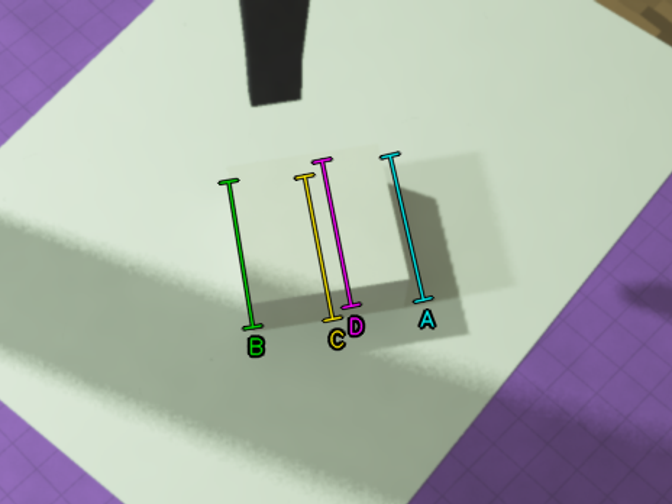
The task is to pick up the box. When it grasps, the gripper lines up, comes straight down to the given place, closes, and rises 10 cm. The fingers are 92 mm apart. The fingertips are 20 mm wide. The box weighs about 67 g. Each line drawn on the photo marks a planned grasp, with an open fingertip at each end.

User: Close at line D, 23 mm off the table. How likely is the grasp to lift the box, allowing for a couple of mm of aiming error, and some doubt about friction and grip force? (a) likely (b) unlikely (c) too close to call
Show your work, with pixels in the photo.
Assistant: Open fingertips: (322, 160) and (351, 306)
Way in: clear.
The fingers overlap it by 15 mm from their tips.
Width at the pads: 84 mm
Once gripped, the pads press on it head-on.
Weight: about 67 g
Center of mass: (315, 237), 11 mm horizontally from the middle of where it's gripped
The pads can hold that.
Answer: a
